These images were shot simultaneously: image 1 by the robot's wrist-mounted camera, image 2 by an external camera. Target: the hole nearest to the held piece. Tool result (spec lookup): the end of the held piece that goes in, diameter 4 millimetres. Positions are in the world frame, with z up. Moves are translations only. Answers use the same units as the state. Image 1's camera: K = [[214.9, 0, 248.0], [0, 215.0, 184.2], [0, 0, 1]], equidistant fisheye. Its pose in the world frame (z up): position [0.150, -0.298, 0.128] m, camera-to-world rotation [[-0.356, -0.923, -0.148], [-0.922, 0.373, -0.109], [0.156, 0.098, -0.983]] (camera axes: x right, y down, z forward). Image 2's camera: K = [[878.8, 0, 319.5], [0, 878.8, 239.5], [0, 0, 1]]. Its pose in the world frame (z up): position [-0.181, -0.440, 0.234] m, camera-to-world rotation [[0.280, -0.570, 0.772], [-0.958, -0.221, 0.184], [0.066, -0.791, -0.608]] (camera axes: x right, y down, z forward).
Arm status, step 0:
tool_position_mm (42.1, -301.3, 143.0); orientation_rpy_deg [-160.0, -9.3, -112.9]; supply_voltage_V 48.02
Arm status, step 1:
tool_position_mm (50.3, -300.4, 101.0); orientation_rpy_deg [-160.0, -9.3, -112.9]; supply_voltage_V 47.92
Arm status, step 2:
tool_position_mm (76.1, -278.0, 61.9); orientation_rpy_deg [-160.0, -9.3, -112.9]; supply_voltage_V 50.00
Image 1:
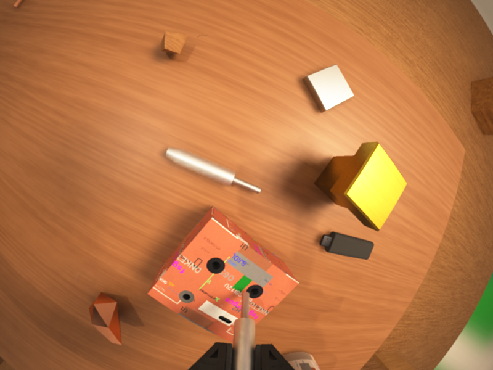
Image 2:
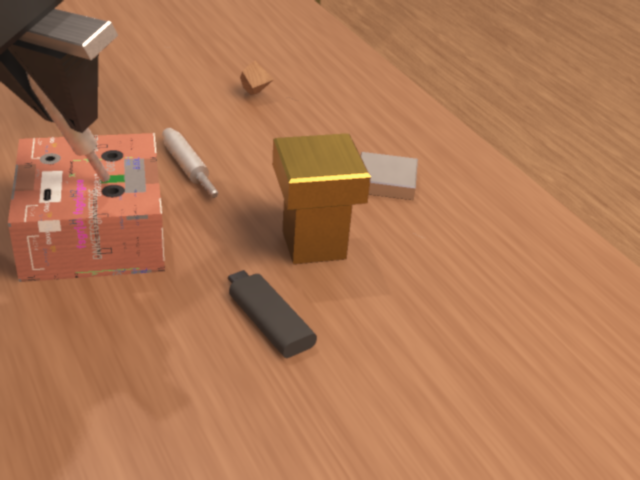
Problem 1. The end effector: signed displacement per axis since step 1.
(25.8, 22.4, -39.1)
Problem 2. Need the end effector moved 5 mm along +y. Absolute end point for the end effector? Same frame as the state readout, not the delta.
(76.1, -273.0, 61.9)
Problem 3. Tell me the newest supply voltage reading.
50.00 V
